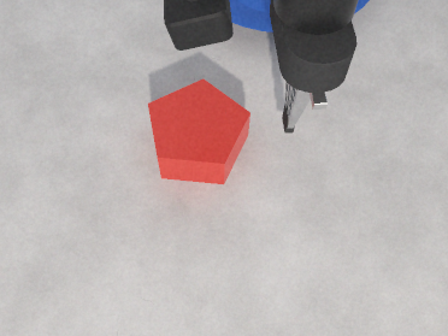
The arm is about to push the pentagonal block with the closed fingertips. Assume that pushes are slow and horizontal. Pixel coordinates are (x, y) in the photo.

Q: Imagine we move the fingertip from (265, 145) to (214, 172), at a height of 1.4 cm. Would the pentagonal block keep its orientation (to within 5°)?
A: No.
